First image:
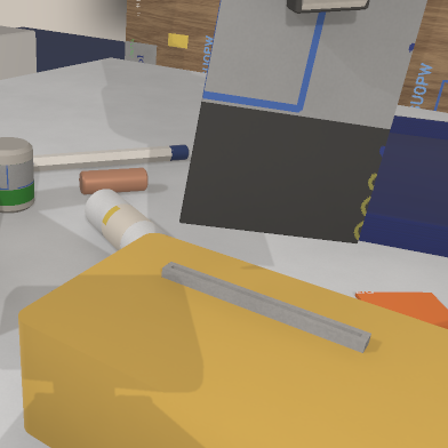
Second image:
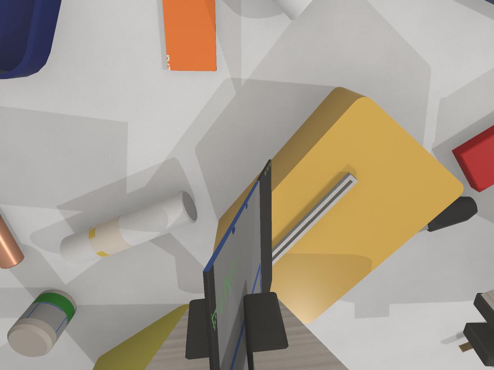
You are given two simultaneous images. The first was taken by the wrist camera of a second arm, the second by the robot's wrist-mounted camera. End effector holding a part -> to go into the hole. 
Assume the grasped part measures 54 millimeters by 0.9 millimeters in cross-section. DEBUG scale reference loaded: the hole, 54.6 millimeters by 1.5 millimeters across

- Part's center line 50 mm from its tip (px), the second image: [250, 291]

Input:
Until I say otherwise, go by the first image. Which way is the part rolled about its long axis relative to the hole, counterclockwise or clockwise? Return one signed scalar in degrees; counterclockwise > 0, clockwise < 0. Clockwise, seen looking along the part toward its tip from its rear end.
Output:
41

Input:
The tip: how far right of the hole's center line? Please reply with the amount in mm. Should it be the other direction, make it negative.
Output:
0.0

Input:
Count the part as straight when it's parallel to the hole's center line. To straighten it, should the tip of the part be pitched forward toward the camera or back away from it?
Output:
The tip should be pitched back away from the camera.

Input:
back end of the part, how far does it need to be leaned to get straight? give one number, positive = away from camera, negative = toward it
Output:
-12°
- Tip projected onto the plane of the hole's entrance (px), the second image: [269, 210]
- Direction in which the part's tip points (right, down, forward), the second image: [0.18, -0.27, 0.95]

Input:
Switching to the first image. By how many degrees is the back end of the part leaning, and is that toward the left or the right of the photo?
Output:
3°, toward the right.

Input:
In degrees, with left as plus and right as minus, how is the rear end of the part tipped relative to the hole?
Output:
-3°
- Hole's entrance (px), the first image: [258, 297]
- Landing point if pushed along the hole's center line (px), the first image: [264, 265]
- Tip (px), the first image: [269, 233]
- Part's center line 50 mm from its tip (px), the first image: [313, 51]
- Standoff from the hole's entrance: 10.6 mm

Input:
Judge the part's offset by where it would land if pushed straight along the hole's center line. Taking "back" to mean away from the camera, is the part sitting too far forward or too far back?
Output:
too far back

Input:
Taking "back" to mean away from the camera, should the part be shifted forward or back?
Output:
forward
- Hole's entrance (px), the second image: [308, 223]
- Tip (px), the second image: [270, 222]
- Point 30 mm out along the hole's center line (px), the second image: [321, 263]

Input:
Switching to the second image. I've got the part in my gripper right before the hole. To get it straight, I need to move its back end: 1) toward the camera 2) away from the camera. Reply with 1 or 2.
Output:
2

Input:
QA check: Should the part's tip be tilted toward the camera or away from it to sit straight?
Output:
The tip should be tilted 9° toward the camera.
